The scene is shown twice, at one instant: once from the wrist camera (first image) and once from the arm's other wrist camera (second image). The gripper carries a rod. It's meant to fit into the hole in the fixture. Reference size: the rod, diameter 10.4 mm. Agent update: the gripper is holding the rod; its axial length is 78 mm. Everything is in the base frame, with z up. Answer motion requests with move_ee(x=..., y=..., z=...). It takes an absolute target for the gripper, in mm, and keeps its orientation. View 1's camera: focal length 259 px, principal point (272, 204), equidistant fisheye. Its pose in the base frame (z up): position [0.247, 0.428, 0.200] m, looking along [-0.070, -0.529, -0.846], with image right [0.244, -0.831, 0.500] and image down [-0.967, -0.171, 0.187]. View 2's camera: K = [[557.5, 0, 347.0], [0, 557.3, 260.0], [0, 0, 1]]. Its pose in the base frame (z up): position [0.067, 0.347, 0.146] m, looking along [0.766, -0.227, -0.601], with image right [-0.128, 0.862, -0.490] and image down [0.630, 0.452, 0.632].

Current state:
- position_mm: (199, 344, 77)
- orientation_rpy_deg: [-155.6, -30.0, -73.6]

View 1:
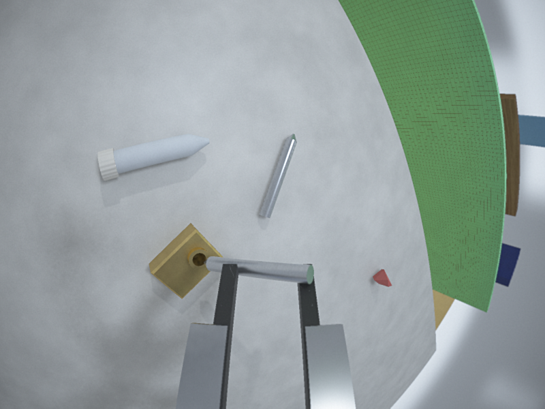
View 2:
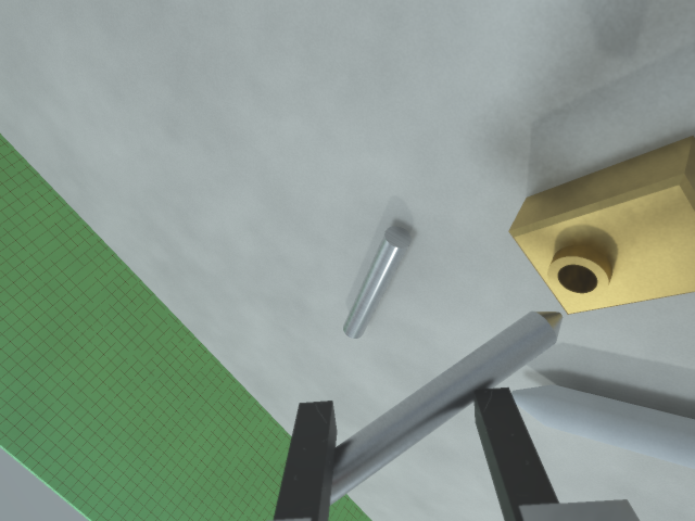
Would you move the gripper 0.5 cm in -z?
move_ee(x=199, y=344, z=72)
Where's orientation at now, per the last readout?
[-155.6, -30.0, -73.6]
